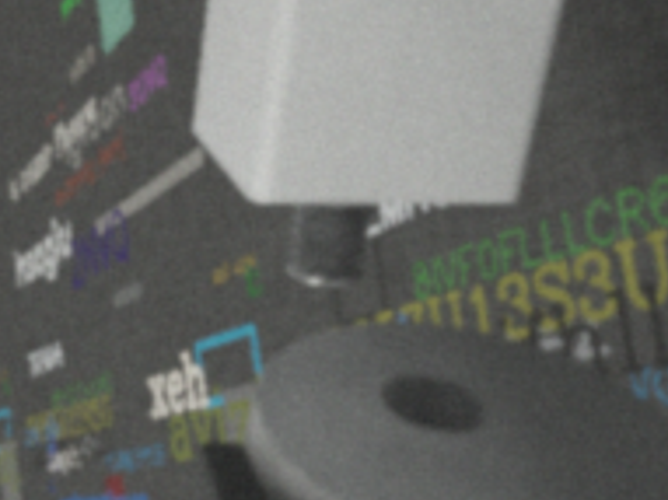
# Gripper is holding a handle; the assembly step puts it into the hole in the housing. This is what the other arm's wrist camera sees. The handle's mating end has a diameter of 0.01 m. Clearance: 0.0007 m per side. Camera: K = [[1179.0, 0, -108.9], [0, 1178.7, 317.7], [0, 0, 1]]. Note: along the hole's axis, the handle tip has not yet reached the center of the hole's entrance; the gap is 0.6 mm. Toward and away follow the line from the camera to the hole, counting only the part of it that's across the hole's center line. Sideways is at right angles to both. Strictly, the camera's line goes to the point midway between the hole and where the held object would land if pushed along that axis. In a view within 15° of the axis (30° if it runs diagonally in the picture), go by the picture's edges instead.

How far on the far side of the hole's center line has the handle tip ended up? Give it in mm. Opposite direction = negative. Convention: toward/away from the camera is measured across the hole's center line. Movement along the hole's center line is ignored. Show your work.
Tip at (323, 272), hole at (433, 403)
Gap along the axis ≈ 0.6 mm
Pushed straight in, it lands at (322, 276)
Its miss has a component of 100.5 px to the far side
Scale that way ≈ 3.84 px/mm
Offset = 100.5 / 3.84 = 26.2 mm
=> +26.2
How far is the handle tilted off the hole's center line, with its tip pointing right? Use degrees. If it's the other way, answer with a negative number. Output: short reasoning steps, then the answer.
Tip at (323, 272)
30 mm back along its center line: (360, 51)
If it were straight, that would be at (368, 57)
The difference has a component of 10.0 px left
At about 8.55 px/mm, that's 10.0 / 8.55 = 1.2 mm
Its rear end leans asin(1.2 / 30) = 2° that way, so its tip points right
=> +2
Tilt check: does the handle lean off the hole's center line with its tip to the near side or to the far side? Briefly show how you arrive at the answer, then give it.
If it were straight, the handle would be seen about 64° from end-on
It's seen about 68° from end-on
Its rear end leans 68 - 64 = 4° to the far side, so its tip points to the near side
=> Near side
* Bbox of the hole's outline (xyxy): [380, 376, 488, 432]
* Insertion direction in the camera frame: [0.00, 0.86, 0.51]
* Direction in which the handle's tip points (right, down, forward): [0.00, 0.90, 0.43]
